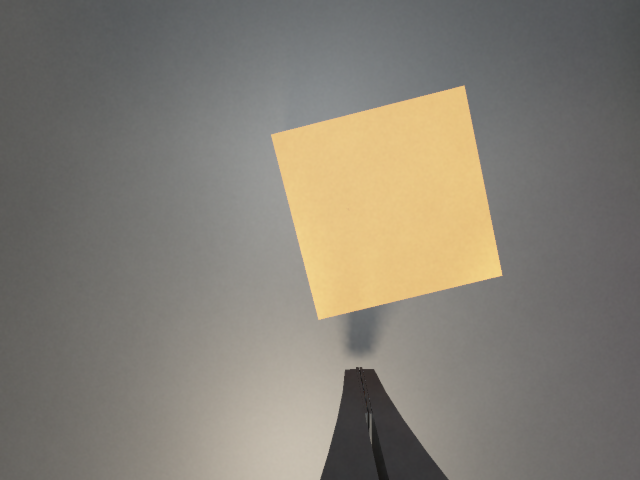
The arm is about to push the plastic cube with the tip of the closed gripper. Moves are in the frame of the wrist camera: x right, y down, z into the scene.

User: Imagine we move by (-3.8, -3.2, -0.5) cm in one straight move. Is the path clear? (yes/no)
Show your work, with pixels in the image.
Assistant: Path of the gripper's tip: (359, 392) to (206, 269)
Height above the table: 1.5 cm to 1.5 cm
Nothing is in the way.
Answer: yes
